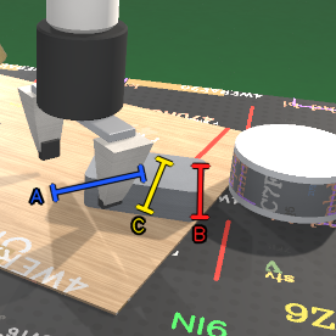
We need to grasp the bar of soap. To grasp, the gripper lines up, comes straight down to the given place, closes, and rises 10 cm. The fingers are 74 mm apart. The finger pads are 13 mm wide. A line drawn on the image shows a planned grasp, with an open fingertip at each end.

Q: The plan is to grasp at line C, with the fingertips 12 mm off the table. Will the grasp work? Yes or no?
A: Yes
